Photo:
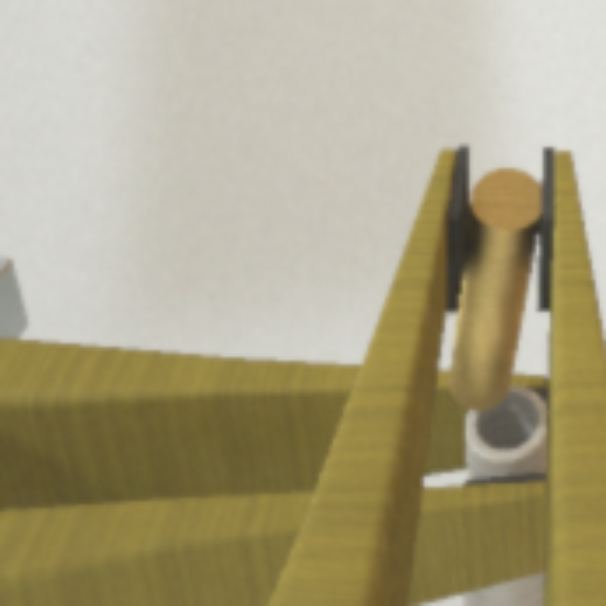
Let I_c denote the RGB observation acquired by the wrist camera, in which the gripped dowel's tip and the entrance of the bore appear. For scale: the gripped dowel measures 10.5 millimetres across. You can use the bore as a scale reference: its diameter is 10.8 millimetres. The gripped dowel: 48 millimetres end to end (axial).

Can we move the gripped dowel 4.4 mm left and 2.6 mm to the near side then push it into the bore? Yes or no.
No. That move goes the wrong way. Tilt the gripped dowel's rear end 6 deg left and 13 deg to the far side, pivoting on its tip. Shift the gripped dowel 4.4 mm right and 2.6 mm to the near side. Then slide it straight in.
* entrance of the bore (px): [507, 420]
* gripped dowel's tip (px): [480, 379]
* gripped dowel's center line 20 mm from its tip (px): [491, 310]
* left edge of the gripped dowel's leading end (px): [449, 381]
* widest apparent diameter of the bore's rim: 65 px
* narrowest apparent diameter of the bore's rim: 56 px
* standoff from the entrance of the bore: 7.1 mm
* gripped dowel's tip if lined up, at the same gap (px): [507, 389]
